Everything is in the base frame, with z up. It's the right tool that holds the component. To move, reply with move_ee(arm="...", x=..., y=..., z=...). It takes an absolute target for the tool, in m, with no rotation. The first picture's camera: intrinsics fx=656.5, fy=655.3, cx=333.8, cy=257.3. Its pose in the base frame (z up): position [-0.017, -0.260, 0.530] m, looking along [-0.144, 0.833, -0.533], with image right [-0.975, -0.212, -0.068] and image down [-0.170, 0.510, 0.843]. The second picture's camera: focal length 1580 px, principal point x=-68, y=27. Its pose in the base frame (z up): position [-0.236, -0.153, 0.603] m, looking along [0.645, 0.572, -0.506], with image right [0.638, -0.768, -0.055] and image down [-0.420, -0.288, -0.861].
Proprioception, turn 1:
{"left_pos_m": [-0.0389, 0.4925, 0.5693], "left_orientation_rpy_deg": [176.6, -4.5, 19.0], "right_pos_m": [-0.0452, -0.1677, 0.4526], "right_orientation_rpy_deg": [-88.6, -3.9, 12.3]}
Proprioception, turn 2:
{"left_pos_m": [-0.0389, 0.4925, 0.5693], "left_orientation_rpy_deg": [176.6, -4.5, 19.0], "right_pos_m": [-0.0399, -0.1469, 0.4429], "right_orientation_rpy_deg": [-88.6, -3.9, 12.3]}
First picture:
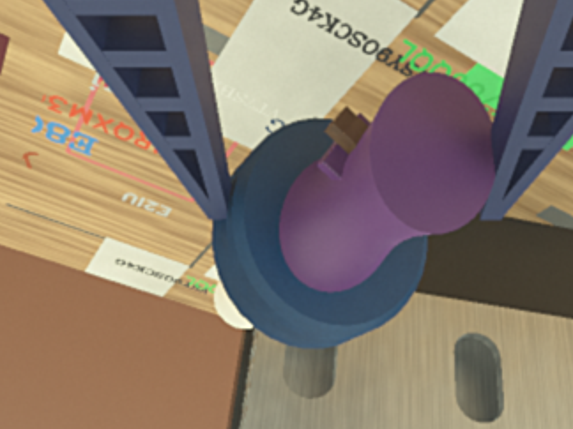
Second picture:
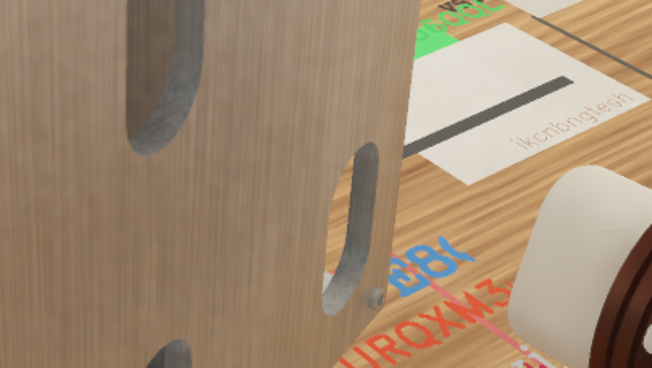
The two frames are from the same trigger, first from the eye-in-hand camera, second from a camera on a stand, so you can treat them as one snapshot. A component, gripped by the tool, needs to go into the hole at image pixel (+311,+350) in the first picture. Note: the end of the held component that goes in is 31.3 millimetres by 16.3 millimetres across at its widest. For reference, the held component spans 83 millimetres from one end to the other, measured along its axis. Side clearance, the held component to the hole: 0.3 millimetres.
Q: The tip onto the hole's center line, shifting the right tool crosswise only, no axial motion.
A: move_ee(arm="right", x=-0.0623, y=-0.1469, z=0.4497)
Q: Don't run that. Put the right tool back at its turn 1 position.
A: move_ee(arm="right", x=-0.0452, y=-0.1677, z=0.4526)
